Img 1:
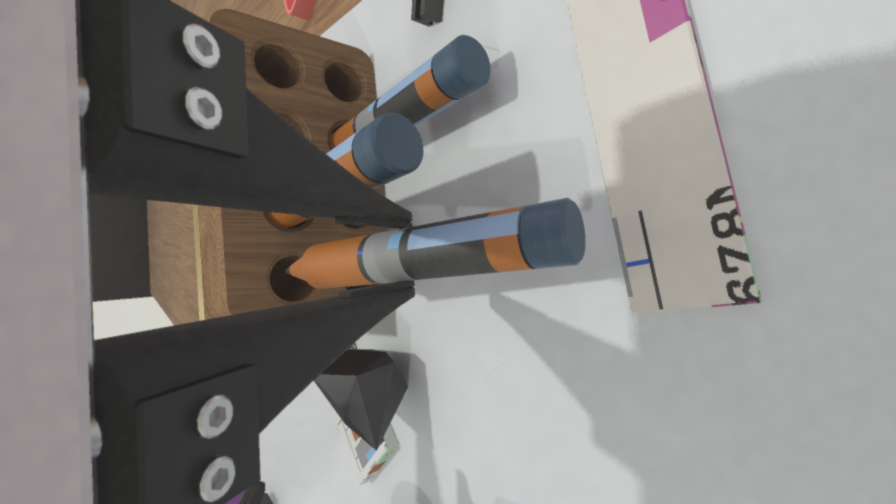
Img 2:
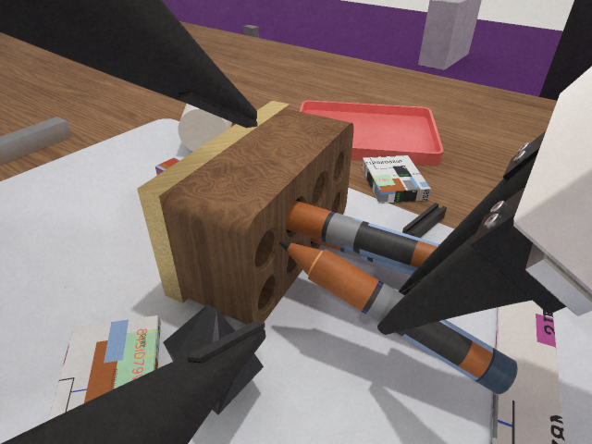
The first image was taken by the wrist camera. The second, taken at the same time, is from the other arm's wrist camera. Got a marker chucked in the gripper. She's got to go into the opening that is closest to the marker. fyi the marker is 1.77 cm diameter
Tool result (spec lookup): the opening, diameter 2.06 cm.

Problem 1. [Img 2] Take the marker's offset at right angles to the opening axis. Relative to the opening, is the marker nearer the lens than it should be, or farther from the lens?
Nearer
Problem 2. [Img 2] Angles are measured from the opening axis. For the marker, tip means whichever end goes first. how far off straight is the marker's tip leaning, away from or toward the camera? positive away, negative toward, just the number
-11°
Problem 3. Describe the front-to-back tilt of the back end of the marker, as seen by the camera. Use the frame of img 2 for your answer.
Leaning away from the camera
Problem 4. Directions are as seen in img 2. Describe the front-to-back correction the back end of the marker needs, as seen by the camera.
Leaning toward the camera
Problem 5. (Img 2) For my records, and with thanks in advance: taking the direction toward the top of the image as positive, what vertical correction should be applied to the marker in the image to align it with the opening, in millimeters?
-5.9 mm
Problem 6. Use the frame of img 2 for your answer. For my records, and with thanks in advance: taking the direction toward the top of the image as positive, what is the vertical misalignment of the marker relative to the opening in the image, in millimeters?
+5.9 mm
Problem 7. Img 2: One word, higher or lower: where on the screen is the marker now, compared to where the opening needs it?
higher
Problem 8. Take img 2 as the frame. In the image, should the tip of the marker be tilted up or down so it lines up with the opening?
down
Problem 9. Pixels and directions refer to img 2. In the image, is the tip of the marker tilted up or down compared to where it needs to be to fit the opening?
up
